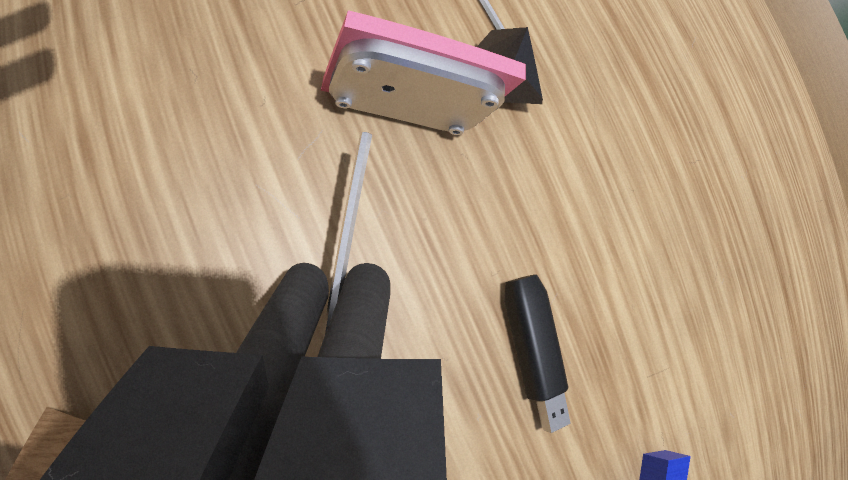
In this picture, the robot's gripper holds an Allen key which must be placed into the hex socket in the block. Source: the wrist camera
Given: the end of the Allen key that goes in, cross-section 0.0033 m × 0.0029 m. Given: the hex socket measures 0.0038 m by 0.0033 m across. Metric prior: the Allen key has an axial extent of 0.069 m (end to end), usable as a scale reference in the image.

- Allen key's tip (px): [366, 133]
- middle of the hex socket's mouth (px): [388, 88]
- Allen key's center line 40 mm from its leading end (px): [337, 283]
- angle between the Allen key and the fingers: 62°
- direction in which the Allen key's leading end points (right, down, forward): [0.16, -0.98, 0.14]
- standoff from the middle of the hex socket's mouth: 1.38 cm
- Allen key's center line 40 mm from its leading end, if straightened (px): [345, 283]
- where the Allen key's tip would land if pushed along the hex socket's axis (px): [373, 88]
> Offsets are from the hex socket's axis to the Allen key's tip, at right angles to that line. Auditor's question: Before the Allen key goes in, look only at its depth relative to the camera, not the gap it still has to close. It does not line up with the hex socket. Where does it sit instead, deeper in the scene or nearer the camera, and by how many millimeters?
Deeper in the scene, 1.1 mm
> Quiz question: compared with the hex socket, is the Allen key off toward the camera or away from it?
Away from it
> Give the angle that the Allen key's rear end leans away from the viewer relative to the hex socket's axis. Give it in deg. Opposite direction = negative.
4
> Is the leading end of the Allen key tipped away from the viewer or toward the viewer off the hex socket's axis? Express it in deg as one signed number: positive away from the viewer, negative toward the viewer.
-4
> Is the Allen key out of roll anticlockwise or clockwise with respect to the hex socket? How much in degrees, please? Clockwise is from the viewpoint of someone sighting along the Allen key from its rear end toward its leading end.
Can't tell exactly from this view: somewhere between 4° clockwise and 34° anticlockwise. I'd look again from closer, or from another side.
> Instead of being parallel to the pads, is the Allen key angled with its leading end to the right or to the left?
right
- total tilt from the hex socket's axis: 4°
